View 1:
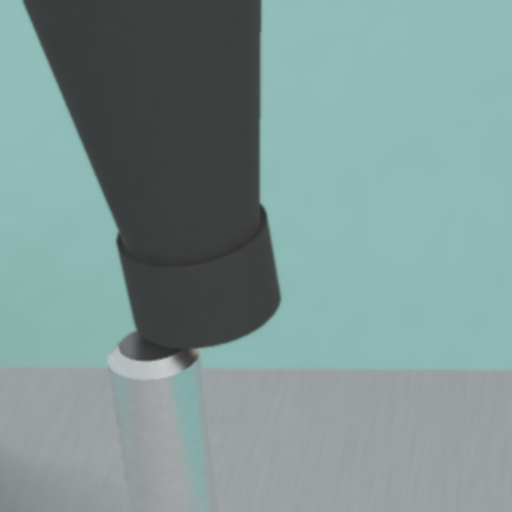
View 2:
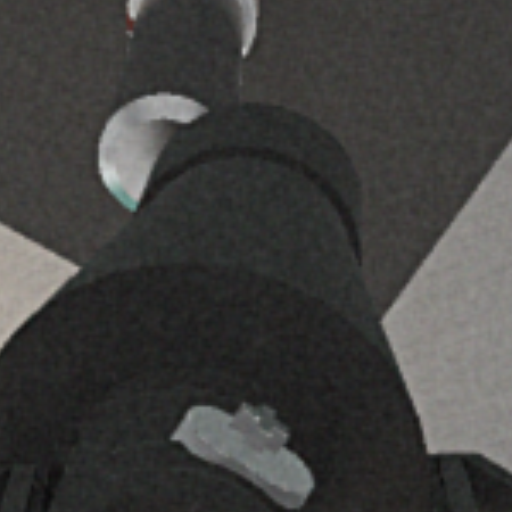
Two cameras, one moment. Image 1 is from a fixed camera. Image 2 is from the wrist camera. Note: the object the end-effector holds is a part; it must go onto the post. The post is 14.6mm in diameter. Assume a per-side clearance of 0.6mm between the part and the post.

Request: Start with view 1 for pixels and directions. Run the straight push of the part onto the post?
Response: No. Tilt the part's back end 3.9 deg right, pivoting on its leading end. Shift the part 9.1 mm left and 5.1 mm towards the camera. Then slide it straight on.
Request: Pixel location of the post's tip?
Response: [152, 343]
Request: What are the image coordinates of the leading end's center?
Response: [207, 309]
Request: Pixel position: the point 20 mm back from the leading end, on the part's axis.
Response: [185, 196]
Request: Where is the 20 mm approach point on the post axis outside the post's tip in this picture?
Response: [136, 228]
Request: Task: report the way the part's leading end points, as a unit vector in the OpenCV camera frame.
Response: [0.20, 0.82, 0.54]
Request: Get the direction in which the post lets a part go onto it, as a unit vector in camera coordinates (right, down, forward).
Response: [0.13, 0.83, 0.54]
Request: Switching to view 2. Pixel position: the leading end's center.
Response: [254, 206]
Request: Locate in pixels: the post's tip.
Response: [164, 164]
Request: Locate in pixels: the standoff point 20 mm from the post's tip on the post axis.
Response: [150, 240]
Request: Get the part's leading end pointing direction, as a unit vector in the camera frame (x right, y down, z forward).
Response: [0.07, -0.35, 0.94]
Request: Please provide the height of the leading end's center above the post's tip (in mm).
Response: 2.0
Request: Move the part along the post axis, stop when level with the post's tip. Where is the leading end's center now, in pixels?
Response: [255, 199]
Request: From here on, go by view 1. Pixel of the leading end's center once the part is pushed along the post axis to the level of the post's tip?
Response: [208, 320]
